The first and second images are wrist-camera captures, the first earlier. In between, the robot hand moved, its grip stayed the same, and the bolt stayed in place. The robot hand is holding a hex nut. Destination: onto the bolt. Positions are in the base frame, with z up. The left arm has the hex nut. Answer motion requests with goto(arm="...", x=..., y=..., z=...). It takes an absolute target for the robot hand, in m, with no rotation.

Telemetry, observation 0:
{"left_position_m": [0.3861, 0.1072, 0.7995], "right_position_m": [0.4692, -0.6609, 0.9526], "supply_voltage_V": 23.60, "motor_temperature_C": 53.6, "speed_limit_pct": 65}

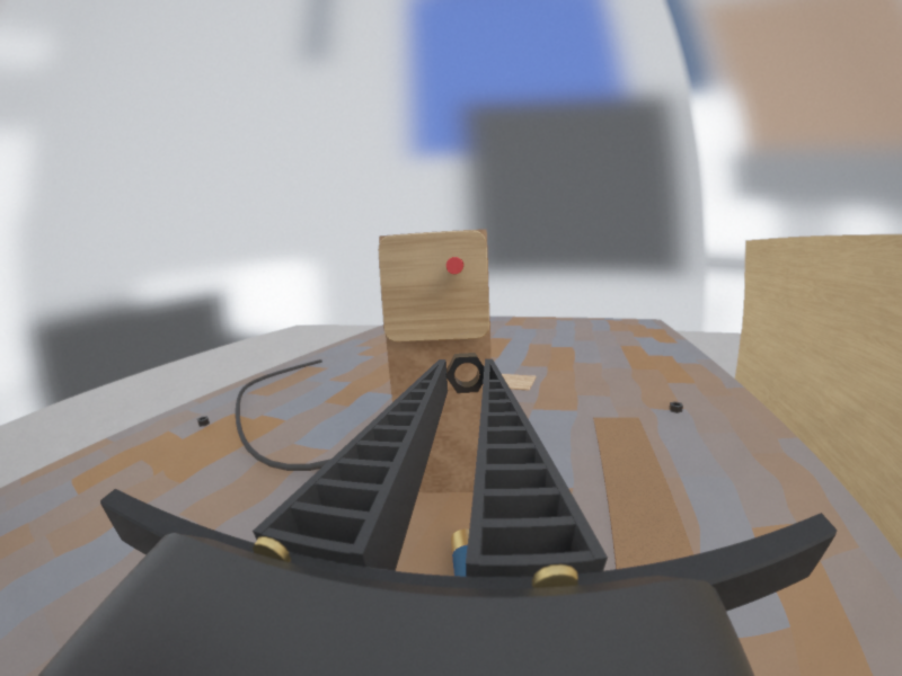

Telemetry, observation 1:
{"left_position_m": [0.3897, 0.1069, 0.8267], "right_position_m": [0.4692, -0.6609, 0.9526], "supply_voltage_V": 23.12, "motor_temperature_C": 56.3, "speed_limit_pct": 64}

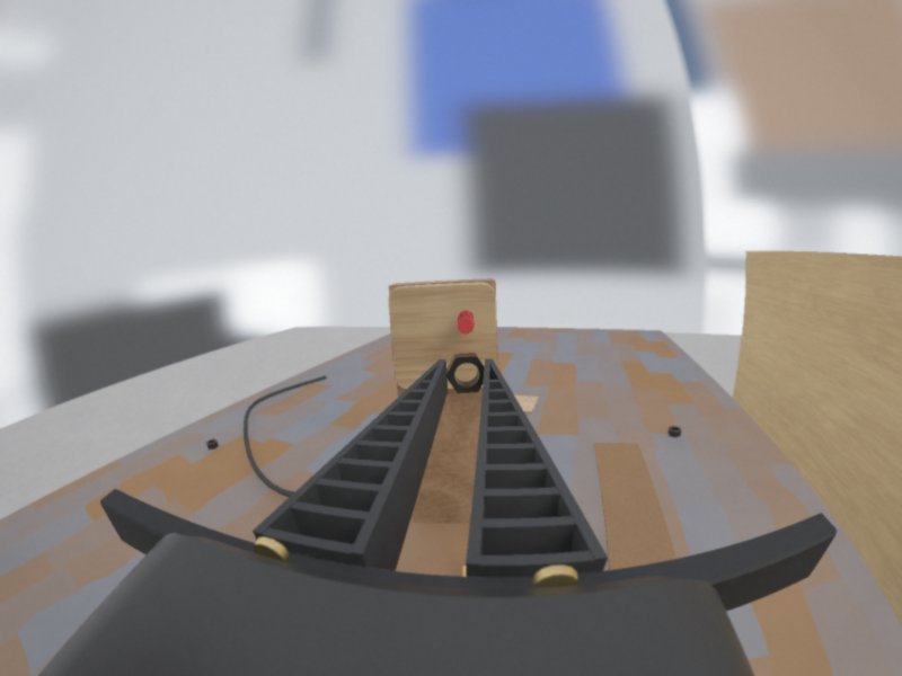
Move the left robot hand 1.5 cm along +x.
goto(arm="left", x=0.4047, y=0.1069, z=0.8267)
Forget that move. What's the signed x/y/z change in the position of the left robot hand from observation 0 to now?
[0.0036, -0.0003, 0.0272]
